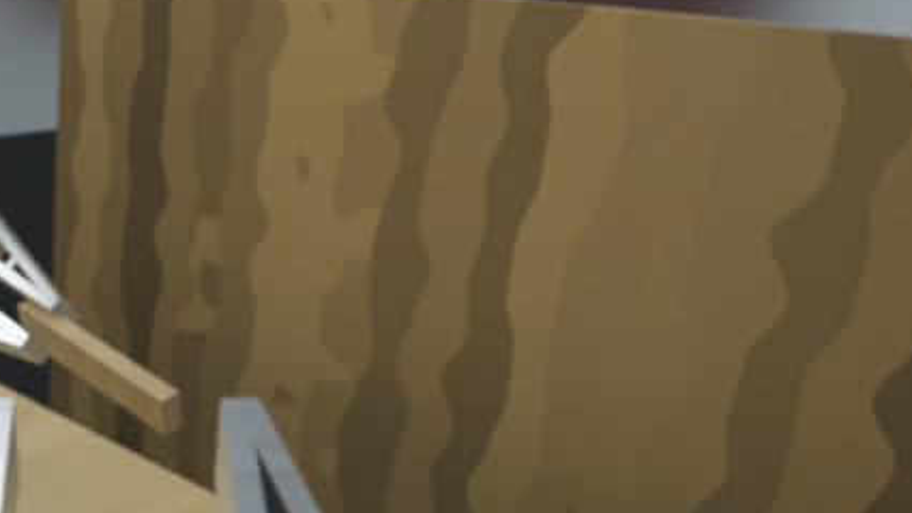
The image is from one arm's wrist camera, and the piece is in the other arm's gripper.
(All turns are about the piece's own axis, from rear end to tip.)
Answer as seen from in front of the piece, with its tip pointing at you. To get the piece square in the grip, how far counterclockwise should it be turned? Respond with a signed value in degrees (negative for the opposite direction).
+31.7
